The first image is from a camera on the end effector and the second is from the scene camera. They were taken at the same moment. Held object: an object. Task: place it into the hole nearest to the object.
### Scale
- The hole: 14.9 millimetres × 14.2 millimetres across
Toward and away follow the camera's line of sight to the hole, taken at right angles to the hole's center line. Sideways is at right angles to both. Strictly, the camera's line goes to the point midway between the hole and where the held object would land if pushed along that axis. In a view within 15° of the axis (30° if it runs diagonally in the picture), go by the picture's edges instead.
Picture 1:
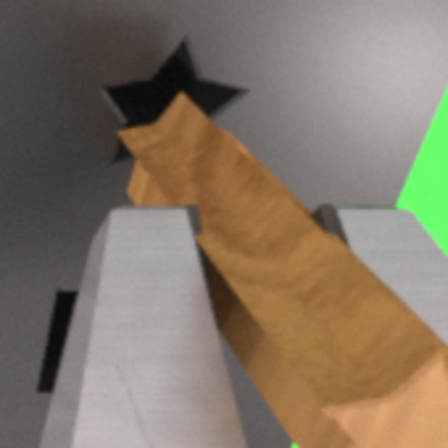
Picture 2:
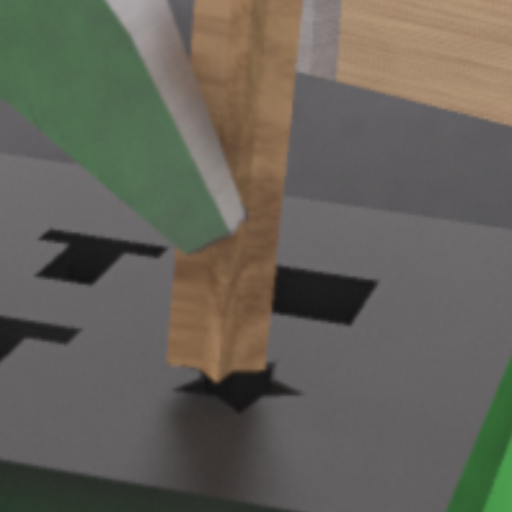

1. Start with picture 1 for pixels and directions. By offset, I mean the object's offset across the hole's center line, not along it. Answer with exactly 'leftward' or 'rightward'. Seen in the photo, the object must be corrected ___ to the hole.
rightward

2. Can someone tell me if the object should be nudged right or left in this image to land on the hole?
It should be nudged right.

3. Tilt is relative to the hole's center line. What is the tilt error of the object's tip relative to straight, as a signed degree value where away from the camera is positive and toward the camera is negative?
+2°

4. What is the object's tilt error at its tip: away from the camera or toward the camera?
The tip is off by 2° away from the camera.

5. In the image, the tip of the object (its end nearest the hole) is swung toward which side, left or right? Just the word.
left

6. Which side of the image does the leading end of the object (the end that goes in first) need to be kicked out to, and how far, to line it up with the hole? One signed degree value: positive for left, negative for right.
-2°

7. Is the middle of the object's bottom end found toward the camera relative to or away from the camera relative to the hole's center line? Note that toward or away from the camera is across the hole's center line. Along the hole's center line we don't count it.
away

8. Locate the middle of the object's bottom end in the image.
[168, 147]

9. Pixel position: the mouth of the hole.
[168, 112]

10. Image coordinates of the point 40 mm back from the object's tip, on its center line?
[351, 366]

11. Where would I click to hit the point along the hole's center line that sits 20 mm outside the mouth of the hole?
[234, 200]

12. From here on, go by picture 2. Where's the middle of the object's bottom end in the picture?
[215, 361]

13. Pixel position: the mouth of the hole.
[238, 383]

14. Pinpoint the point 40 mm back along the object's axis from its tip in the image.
[244, 43]

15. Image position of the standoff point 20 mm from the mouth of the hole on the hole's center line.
[245, 229]

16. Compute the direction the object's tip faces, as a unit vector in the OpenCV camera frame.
[-0.13, 0.89, 0.44]

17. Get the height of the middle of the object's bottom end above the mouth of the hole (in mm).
2.4 mm

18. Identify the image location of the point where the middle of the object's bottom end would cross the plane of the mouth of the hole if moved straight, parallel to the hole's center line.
[214, 379]

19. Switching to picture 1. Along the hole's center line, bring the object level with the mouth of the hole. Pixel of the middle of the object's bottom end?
[162, 138]
